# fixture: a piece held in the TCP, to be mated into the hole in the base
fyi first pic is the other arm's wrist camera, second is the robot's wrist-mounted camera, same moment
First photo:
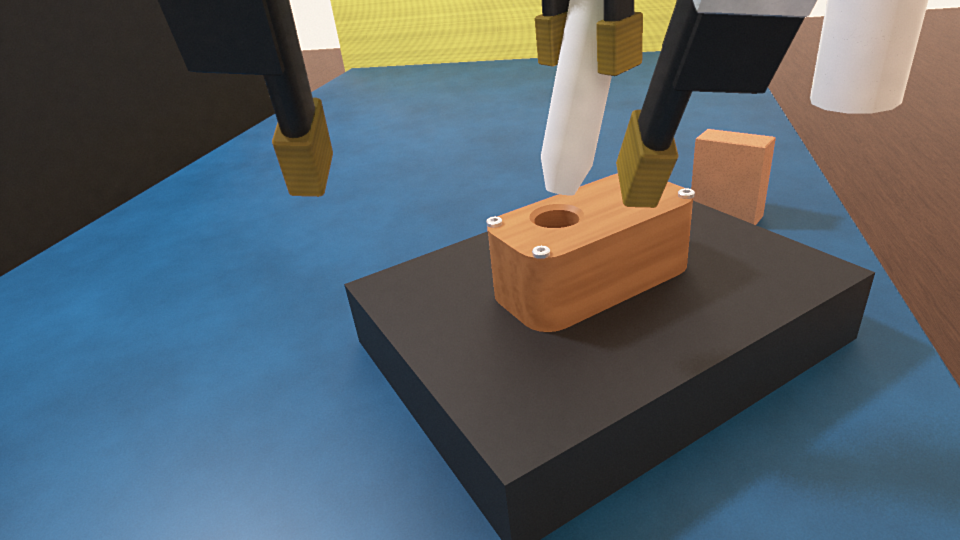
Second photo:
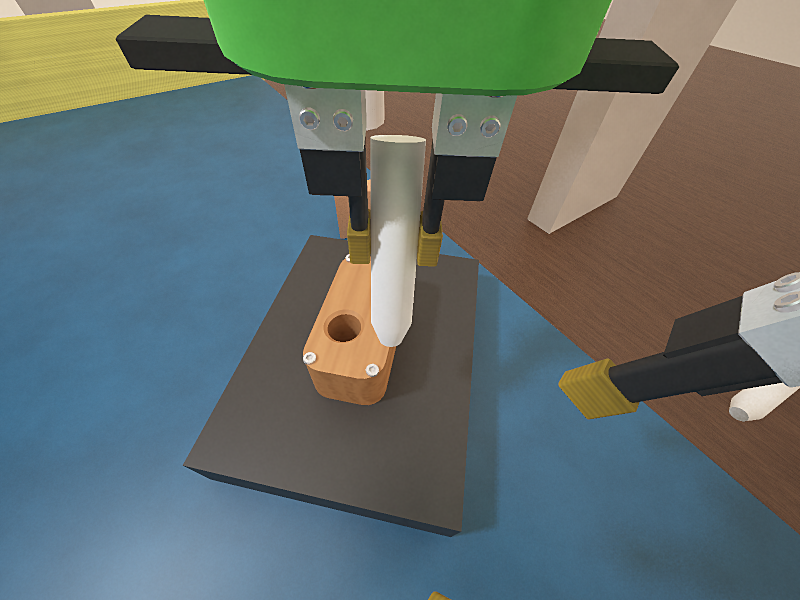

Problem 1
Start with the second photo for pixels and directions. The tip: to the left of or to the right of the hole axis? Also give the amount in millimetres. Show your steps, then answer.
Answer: Tip at [390, 339], hole at [344, 325]
Gap along the axis ≈ 27.5 mm
Pushed straight in, it lands at [390, 368]
Its miss has a component of 41.7 px to the right
Scale that way ≈ 1.87 px/mm
Offset = 41.7 / 1.87 = 22.3 mm
Final answer: 22.3 mm right

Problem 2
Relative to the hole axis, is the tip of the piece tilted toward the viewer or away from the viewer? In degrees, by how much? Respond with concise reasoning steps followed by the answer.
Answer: Tip at [390, 339]
50 mm back along its center line: [394, 233]
If it were straight, that would be at [391, 258]
The difference has a component of 30.0 px away from the viewer
At about 1.95 px/mm, that's 30.0 / 1.95 = 15.4 mm
Its tail end leans asin(15.4 / 50) = 18° that way, so its tip points toward the viewer
Final answer: 18° toward

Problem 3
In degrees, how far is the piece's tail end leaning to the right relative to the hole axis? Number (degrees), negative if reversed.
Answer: 4

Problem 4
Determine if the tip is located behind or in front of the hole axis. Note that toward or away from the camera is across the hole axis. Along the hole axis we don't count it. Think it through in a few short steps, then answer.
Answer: The second photo: tip at [390, 339], hole at [344, 325]
The first photo: tip at [560, 191], hole at [556, 215]
Let g be the gap along the axis, d the offset away from the second photo's camera, and s the offset to the right in the second photo
s ≈ 22.3 mm
In the second photo it looks -10.1 mm out along the axis: 0.58 g + 0.81 d - 0.08 s = -10.1
In the first photo it looks 8.2 mm out along the axis: 0.9 g + 0.37 d - 0.25 s = 8.2
Solving: g = 27.7 mm, d = -30.1 mm
Final answer: In front
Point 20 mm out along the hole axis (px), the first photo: [554, 171]
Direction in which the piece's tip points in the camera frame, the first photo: [-0.15, 0.93, 0.33]
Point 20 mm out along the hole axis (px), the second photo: [339, 303]
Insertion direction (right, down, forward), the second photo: [-0.02, 0.62, 0.78]
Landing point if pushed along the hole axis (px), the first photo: [562, 260]

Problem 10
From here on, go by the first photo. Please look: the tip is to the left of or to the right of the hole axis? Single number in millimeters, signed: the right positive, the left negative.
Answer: 1.8

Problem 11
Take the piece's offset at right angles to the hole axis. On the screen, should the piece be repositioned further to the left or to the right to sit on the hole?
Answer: It should be repositioned further to the left.

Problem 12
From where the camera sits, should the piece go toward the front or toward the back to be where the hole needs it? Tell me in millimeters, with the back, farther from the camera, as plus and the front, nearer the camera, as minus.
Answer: +37.2 mm

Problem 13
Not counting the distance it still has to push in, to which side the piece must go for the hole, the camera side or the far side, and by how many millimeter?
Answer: To the far side, 37.2 mm.

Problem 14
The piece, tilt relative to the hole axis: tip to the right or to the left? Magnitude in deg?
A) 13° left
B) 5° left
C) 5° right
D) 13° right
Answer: A

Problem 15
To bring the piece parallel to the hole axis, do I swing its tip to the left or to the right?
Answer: Right
